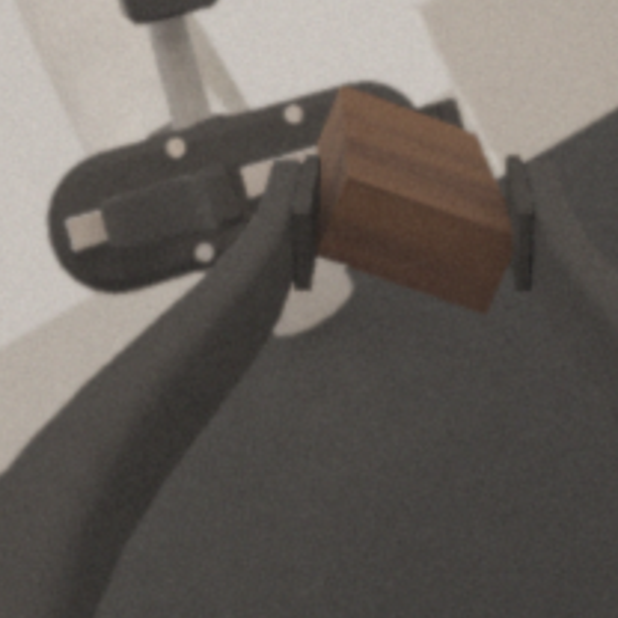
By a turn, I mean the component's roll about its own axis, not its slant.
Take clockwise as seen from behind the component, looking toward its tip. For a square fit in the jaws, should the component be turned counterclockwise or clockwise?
counterclockwise

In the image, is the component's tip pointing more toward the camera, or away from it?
away
